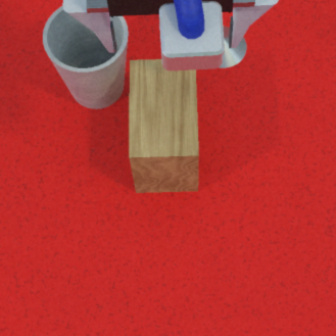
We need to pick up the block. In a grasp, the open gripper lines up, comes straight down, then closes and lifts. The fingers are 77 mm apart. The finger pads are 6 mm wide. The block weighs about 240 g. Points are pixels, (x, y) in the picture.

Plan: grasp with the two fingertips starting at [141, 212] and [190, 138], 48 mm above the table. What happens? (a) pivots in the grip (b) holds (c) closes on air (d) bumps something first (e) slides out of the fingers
d
